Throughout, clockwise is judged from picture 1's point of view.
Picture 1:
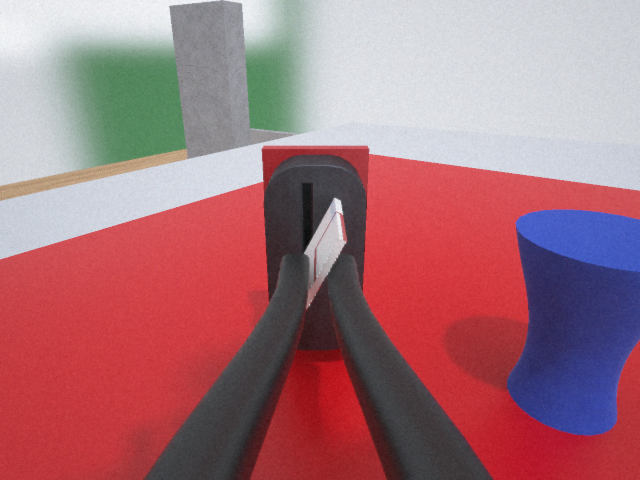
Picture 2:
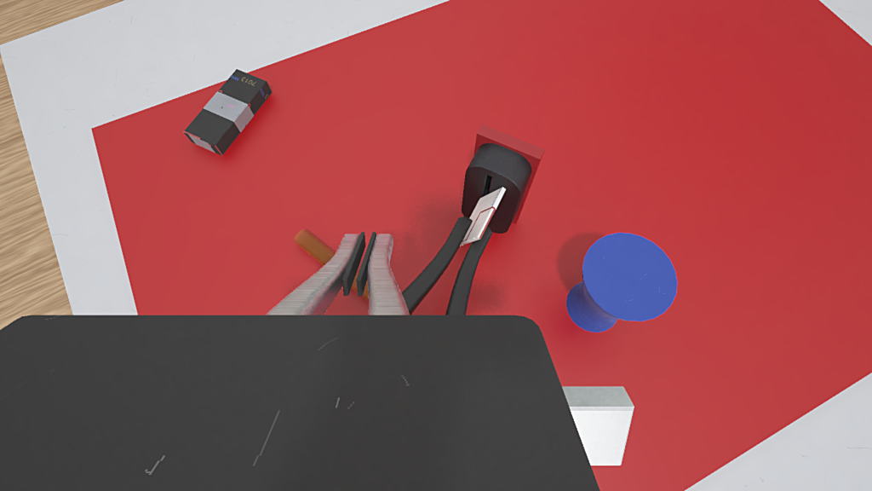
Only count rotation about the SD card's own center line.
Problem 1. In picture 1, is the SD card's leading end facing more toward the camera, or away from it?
away
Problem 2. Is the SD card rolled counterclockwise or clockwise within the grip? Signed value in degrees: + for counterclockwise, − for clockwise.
-27
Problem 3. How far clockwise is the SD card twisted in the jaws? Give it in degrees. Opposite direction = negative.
+27
